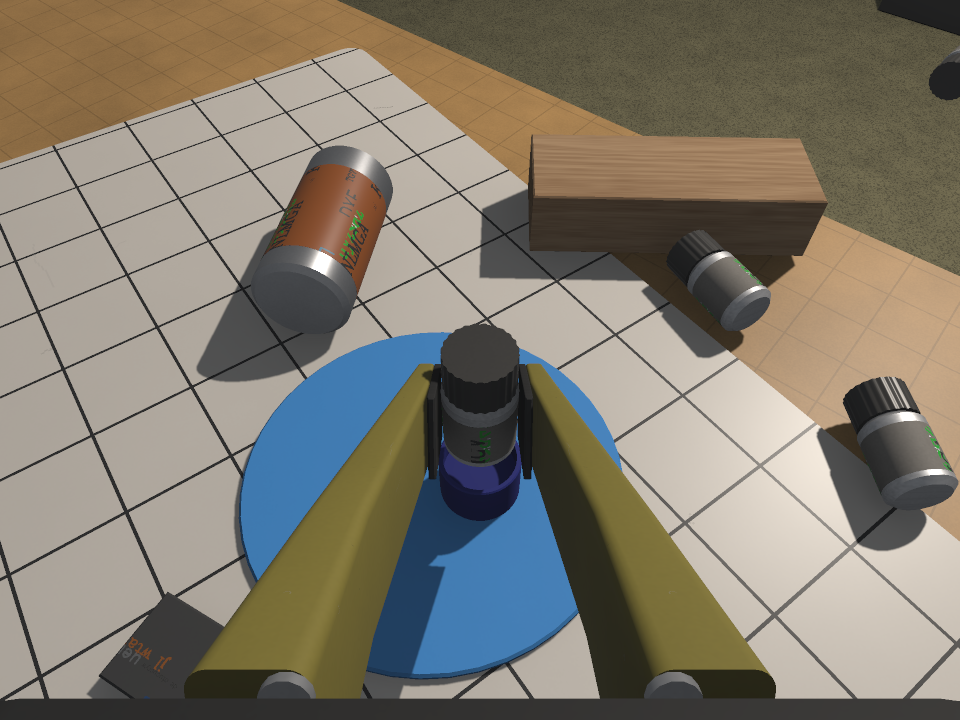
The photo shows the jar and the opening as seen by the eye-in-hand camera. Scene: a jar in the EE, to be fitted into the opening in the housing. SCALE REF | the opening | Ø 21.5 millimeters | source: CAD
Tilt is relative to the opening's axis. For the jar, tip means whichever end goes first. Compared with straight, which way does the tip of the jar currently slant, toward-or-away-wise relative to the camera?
Toward the camera

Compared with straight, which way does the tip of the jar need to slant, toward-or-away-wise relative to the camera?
Away from the camera

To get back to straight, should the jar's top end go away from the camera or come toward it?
Toward
